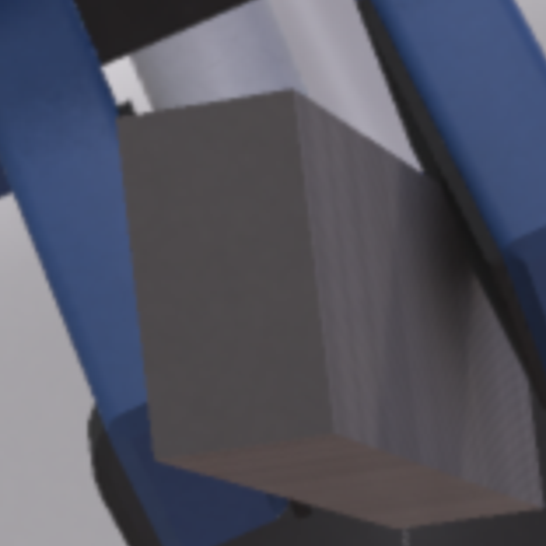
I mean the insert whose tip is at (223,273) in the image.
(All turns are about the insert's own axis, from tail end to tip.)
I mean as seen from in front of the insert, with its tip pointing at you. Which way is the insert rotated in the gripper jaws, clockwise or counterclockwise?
Clockwise
